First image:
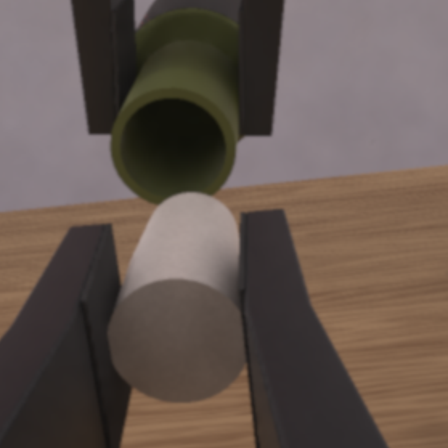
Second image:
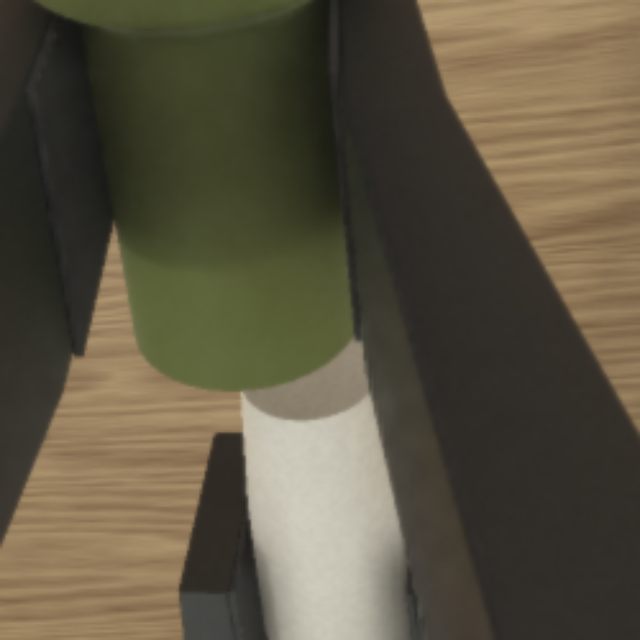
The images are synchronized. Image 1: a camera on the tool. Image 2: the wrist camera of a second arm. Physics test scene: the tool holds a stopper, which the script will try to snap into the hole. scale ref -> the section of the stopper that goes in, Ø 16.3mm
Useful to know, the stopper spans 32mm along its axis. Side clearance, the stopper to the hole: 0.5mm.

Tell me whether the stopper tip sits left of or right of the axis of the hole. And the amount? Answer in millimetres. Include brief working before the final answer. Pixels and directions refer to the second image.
Tip at [309, 373], hole at [247, 315]
Gap along the axis ≈ 14.1 mm
Pushed straight in, it lands at [295, 254]
Its miss has a component of 54.7 px right
Scale that way ≈ 10.9 px/mm
Offset = 54.7 / 10.9 = 5.0 mm
=> right, 5.0 mm
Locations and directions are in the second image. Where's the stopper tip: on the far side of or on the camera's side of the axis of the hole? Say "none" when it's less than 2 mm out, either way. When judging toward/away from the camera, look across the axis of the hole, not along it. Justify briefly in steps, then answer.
The second image: tip at [309, 373], hole at [247, 315]
The first image: tip at [192, 234], hole at [172, 149]
Let g be the gap along the axis, d the offset away from the second image's camera, and s the offset to the right in the second image
s ≈ 5.0 mm
In the second image it looks 6.4 mm out along the axis: 0.8 g - 0.6 d + 0.01 s = 6.4
In the first image it looks 11.5 mm out along the axis: 0.34 g + 0.92 d - 0.18 s = 11.5
Solving: g = 14.1 mm, d = 8.3 mm
=> far side
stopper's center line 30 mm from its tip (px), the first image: [179, 335]
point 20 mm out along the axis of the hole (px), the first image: [159, 195]
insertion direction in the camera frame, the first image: [0.08, -0.37, 0.92]
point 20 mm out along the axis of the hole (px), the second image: [270, 485]
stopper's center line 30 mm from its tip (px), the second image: [341, 596]
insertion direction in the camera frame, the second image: [-0.11, -0.89, -0.43]
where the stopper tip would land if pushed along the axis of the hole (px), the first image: [199, 199]
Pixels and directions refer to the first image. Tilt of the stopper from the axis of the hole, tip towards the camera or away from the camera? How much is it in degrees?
0°
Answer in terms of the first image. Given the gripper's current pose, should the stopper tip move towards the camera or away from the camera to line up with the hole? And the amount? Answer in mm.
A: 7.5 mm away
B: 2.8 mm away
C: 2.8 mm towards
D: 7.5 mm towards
D
